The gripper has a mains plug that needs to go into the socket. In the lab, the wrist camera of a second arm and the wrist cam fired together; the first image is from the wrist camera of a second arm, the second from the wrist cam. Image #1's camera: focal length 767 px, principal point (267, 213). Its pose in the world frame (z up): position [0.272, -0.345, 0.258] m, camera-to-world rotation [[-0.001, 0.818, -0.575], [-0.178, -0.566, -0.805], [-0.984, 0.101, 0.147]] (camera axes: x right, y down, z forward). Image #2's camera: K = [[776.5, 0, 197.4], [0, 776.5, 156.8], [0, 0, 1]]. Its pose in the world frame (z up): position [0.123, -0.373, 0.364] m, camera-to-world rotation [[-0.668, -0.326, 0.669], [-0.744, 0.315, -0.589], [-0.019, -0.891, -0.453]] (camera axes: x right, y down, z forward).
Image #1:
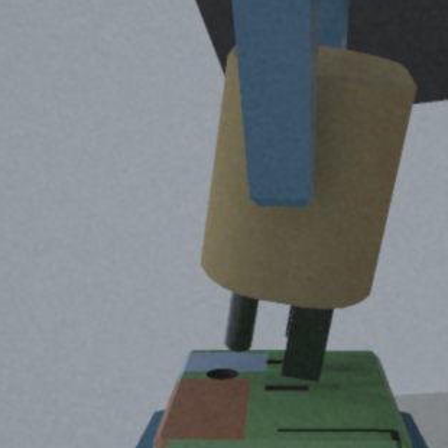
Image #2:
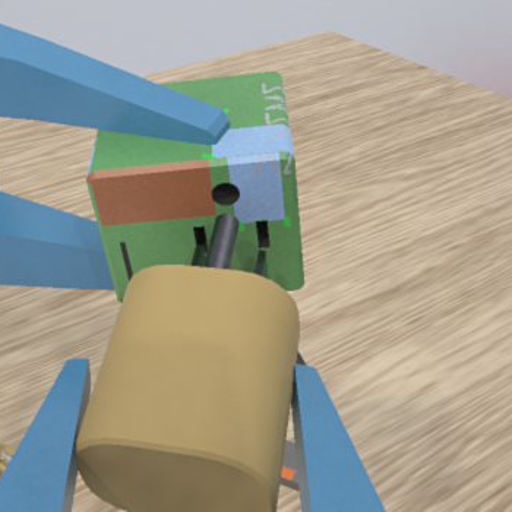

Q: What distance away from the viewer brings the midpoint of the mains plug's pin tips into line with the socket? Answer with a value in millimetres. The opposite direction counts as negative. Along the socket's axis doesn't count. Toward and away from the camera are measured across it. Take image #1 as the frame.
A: +0.2
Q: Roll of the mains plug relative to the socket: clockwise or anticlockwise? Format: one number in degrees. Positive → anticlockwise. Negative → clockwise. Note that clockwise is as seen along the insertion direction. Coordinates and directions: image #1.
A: -2
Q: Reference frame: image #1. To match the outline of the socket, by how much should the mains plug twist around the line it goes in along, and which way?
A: Anticlockwise, 2°.
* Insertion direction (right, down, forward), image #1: [0.00, 0.99, 0.15]
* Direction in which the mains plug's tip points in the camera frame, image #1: [-0.15, 0.92, 0.35]
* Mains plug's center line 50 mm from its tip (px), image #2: (173, 489)
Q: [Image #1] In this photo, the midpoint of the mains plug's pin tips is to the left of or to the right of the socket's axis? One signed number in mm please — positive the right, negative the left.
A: +2.5
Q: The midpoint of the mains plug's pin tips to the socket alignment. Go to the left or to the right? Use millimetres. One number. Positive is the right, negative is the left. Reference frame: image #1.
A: -2.5
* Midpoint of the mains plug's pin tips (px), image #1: (271, 352)
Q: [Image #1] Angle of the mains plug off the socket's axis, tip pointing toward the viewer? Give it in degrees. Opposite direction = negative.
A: -13
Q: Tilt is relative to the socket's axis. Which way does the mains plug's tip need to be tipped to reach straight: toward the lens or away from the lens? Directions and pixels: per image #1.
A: Toward the lens, by 13°.
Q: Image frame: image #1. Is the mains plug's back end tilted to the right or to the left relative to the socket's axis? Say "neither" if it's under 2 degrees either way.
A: Right
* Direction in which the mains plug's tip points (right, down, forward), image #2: [0.20, -0.69, 0.70]
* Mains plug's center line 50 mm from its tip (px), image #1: (323, 60)
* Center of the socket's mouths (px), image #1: (256, 374)
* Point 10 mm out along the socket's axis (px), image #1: (256, 317)
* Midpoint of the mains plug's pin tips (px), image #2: (230, 240)
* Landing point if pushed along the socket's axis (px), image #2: (229, 227)
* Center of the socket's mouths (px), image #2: (229, 217)
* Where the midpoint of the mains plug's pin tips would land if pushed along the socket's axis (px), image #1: (271, 374)
